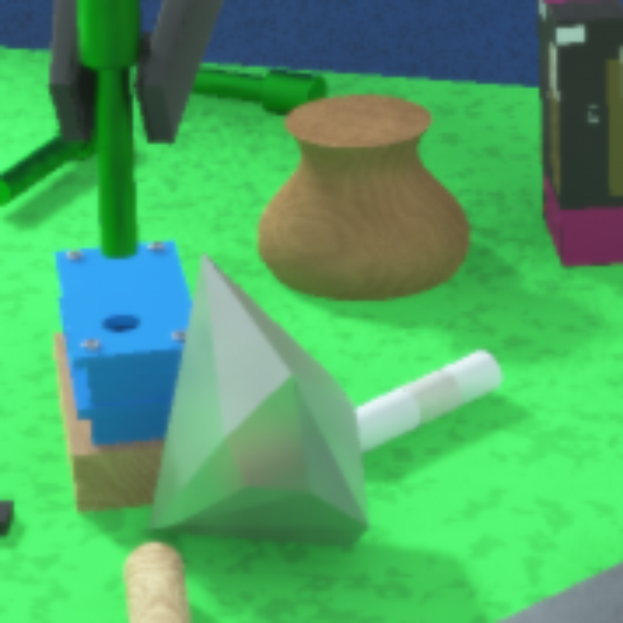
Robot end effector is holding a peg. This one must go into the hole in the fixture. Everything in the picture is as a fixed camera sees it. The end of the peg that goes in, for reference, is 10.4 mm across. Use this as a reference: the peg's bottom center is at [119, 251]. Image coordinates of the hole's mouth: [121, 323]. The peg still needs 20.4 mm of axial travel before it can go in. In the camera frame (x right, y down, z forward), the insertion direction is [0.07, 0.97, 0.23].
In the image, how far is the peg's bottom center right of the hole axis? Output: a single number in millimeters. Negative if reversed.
0.8
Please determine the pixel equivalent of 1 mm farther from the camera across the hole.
1.6
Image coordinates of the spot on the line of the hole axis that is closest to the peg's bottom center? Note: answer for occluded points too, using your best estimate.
[116, 253]
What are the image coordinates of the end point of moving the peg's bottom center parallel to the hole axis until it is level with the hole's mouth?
[124, 321]
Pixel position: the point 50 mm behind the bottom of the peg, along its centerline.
[111, 74]
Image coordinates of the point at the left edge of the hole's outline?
[101, 324]
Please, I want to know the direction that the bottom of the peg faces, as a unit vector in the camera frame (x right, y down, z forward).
[0.04, 0.98, 0.21]
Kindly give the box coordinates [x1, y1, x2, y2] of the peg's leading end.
[100, 244, 138, 259]
